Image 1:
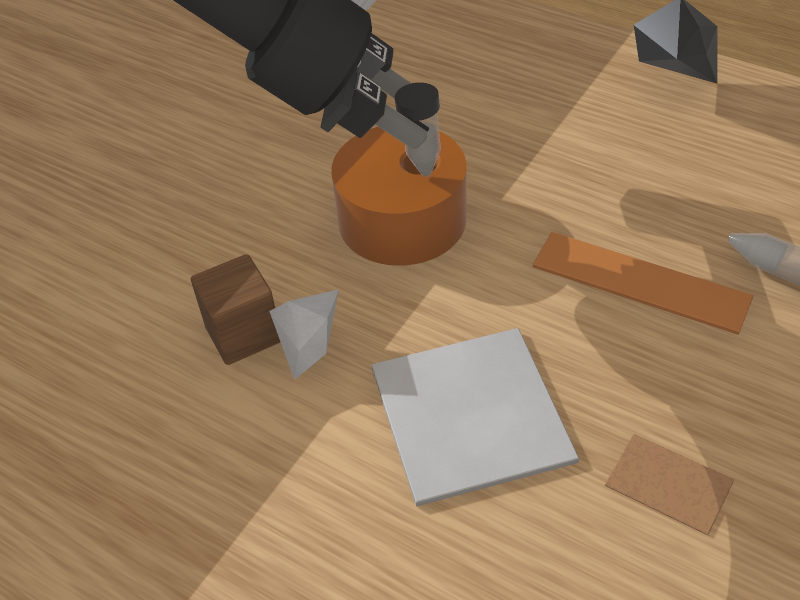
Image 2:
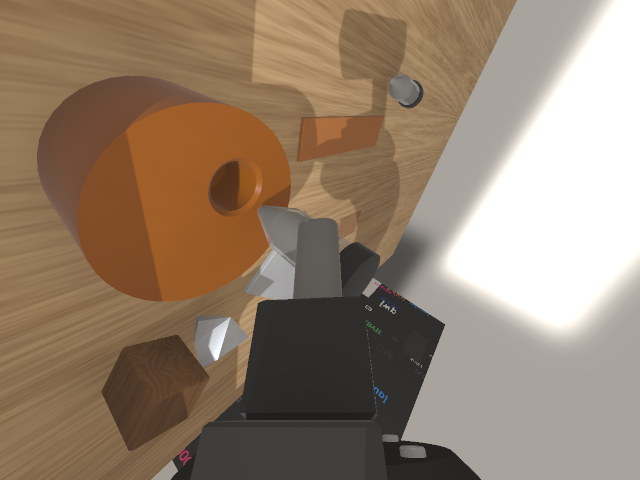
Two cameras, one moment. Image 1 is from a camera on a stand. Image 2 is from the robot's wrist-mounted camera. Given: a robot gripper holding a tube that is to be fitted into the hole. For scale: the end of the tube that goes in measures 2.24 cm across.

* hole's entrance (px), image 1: (420, 160)
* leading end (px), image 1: (426, 174)
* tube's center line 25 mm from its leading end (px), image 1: (422, 144)
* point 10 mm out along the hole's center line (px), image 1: (419, 149)
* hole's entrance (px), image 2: (237, 188)
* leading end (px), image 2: (261, 210)
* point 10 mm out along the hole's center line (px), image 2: (252, 197)
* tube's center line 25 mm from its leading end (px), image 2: (294, 235)
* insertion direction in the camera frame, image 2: [-0.76, -0.48, 0.43]
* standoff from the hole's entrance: 3.0 mm
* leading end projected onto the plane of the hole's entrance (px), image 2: (258, 207)
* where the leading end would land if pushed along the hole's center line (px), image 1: (426, 177)

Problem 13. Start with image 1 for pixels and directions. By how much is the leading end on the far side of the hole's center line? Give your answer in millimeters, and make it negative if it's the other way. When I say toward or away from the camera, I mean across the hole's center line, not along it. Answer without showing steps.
-17.3

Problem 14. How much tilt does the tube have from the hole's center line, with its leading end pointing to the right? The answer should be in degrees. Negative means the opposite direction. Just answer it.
4

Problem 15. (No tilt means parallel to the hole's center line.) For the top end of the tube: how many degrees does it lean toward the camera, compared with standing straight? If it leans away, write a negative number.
-2°

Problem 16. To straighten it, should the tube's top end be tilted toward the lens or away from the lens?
Toward the lens, 2 degrees.

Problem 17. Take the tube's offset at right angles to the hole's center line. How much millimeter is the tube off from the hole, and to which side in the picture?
3.7 mm to the right

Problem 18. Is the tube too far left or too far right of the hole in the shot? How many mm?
Right, 3.7 mm
